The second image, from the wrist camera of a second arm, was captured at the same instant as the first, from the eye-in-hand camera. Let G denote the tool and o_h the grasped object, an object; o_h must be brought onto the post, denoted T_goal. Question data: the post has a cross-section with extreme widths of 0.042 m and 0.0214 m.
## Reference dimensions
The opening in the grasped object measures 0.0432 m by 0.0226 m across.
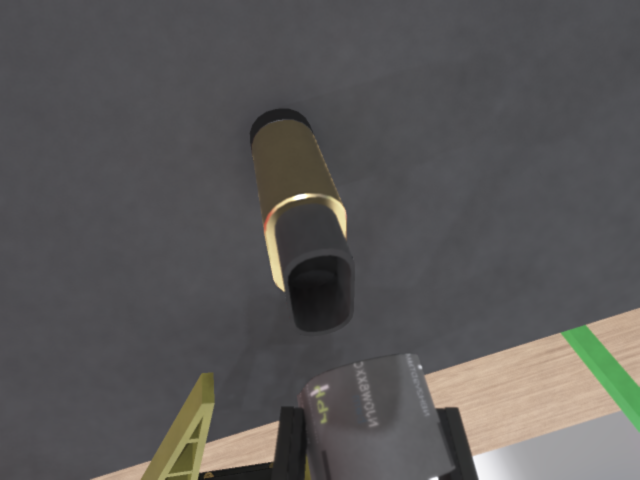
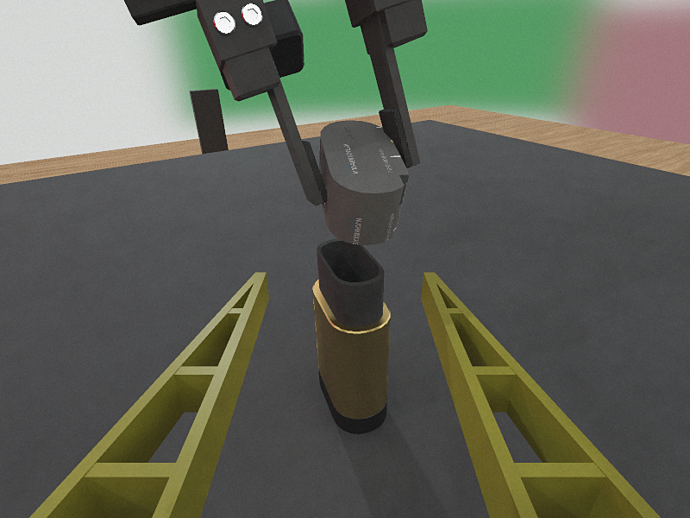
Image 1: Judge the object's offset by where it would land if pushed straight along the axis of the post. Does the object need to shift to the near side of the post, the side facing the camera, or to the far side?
near
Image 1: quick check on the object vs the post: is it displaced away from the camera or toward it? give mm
away from the camera, 3 mm
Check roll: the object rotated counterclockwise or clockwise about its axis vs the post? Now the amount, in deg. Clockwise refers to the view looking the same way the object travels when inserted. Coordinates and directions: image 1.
Clockwise, 9 degrees
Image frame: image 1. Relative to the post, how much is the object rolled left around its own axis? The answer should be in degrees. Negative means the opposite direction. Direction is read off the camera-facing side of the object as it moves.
-9
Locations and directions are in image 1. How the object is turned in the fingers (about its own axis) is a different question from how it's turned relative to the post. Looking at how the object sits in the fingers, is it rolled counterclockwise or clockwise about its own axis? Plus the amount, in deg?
Clockwise, 15 degrees
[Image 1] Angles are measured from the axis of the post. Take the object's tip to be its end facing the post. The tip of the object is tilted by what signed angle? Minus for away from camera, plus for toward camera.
+17°
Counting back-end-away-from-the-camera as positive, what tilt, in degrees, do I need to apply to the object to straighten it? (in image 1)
-17 degrees
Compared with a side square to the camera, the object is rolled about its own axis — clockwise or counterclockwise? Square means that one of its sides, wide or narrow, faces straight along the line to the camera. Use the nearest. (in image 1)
Clockwise
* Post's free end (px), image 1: [321, 297]
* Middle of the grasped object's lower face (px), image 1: [351, 378]
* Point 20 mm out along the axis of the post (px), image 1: [336, 355]
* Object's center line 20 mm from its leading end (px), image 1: [372, 465]
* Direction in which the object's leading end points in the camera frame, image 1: [-0.21, -0.85, 0.48]
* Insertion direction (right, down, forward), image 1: [-0.21, -0.67, 0.72]
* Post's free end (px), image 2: [348, 259]
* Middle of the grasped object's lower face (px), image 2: [355, 203]
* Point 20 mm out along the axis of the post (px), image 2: [347, 216]
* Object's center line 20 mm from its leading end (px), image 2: [361, 159]
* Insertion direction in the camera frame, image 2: [0.02, 0.87, 0.50]
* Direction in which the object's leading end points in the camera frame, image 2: [-0.08, 0.69, 0.72]
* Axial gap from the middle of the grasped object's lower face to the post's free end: 26 mm
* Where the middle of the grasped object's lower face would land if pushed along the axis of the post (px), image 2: [356, 261]
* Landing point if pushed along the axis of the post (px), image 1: [329, 300]
